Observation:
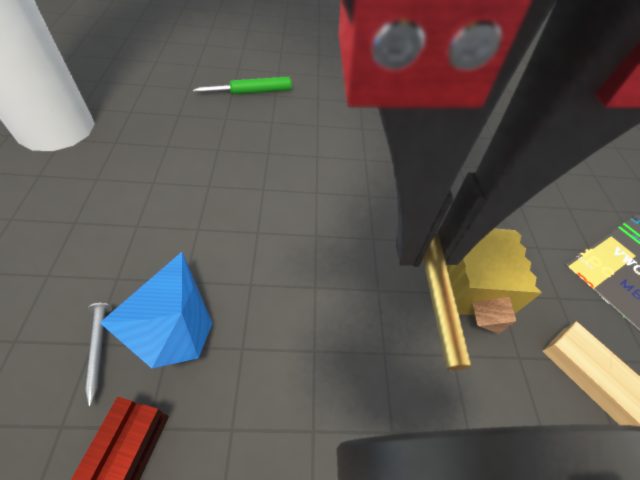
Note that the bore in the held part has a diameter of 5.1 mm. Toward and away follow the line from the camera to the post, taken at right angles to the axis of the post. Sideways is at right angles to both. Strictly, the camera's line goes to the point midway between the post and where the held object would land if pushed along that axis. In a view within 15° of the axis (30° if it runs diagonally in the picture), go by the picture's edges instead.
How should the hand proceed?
It's lined up and straight, so push it straight on.
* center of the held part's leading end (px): [474, 438]
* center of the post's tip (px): [458, 367]
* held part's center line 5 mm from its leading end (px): [482, 471]
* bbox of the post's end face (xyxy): [446, 364, 471, 370]
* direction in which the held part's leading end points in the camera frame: [-0.03, -0.84, 0.54]
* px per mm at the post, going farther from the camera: 1.1
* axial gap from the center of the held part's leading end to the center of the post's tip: 12.5 mm
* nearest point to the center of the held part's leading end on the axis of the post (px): [475, 438]
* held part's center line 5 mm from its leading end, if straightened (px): [482, 471]
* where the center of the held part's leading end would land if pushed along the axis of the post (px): [458, 367]
